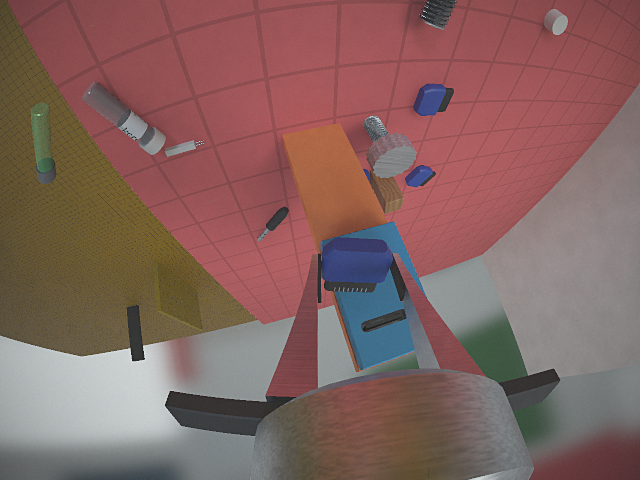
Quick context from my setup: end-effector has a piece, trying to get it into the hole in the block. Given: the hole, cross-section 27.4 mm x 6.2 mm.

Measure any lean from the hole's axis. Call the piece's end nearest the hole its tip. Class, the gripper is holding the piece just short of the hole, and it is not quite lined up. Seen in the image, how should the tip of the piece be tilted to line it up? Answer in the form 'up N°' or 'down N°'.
up 17.5°
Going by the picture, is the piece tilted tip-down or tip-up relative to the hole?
tip-down
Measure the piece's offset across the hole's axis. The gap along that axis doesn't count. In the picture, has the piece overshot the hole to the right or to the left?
It has overshot to the left.
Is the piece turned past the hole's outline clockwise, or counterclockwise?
clockwise
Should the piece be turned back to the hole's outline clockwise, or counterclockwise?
counterclockwise
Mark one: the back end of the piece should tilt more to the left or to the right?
left
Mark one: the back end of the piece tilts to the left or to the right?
right
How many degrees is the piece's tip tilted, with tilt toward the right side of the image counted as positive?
-3.9°
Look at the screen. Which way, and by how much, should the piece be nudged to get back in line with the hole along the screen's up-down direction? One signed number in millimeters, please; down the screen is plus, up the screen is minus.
+16.8 mm
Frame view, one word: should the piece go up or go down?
down
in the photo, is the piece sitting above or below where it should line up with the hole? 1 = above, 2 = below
1
